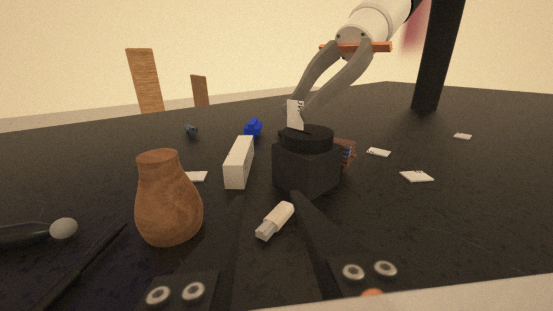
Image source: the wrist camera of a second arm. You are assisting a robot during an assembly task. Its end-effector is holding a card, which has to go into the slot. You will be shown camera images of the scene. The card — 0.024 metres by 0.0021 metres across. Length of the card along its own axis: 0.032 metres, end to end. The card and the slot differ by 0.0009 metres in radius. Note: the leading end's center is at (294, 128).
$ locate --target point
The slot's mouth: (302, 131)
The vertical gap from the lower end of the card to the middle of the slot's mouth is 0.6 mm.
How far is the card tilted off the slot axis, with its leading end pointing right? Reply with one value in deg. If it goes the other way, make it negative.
2

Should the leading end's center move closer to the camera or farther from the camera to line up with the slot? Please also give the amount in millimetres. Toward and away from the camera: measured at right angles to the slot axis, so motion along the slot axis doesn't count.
Can't tell exactly from this view: probably between 21.0 mm closer and 5.0 mm closer. I'd look again from closer, or from another side.

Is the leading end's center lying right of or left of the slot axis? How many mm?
left, 8.1 mm
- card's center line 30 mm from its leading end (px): (295, 102)
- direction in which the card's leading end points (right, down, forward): [0.03, 0.92, 0.38]
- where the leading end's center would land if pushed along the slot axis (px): (294, 129)
